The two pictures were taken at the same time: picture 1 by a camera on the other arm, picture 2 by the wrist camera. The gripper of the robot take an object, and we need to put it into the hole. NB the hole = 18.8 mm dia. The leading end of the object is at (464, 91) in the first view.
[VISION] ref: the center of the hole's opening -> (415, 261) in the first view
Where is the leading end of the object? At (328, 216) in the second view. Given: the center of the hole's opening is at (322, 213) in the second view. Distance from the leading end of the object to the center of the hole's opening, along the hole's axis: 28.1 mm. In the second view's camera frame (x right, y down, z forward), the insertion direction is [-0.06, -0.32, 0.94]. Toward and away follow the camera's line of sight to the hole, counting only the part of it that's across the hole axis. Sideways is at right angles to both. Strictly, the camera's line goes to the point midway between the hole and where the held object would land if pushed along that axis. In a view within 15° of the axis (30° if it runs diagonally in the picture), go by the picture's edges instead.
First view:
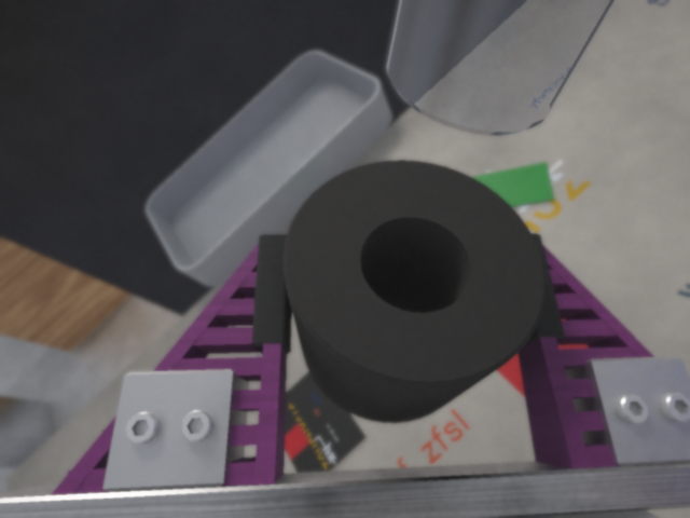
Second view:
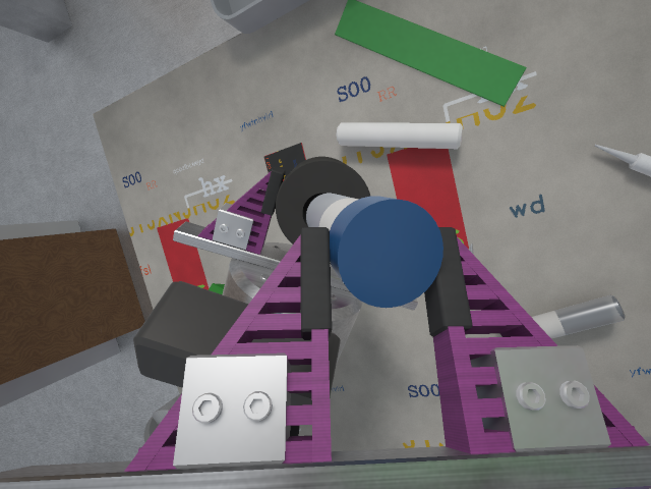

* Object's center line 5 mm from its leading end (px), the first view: (484, 41)
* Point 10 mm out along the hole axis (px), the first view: (429, 225)
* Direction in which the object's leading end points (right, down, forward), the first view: [-0.15, 0.58, 0.80]
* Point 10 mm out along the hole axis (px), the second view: (323, 217)
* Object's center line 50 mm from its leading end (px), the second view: (362, 237)
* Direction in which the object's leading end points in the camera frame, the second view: [-0.19, -0.23, 0.95]
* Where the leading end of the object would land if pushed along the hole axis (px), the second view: (326, 204)
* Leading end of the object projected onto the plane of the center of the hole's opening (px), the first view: (415, 240)

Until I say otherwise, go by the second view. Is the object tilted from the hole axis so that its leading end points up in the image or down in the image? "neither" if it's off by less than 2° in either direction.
Down

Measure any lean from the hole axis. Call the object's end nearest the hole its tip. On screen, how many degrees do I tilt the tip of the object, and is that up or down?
5°, up

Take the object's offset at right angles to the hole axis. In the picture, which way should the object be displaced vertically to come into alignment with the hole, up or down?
Down

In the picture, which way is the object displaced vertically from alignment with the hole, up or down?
Up

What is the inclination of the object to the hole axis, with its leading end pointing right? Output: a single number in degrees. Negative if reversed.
-8

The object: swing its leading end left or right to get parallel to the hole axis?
Right
